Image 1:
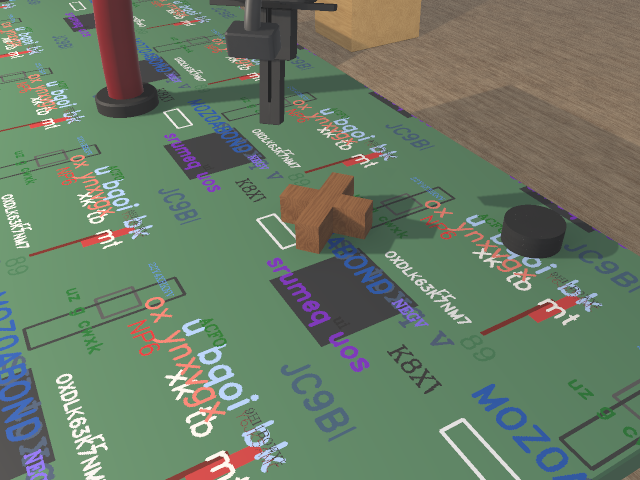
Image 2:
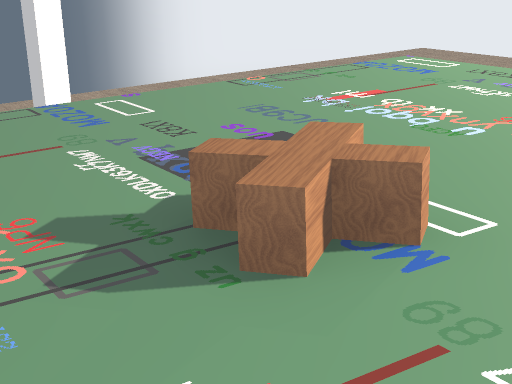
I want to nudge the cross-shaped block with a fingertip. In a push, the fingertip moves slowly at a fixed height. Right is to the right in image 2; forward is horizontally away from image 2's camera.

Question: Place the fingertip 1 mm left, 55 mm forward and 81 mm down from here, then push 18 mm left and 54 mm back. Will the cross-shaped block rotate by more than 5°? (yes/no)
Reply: yes
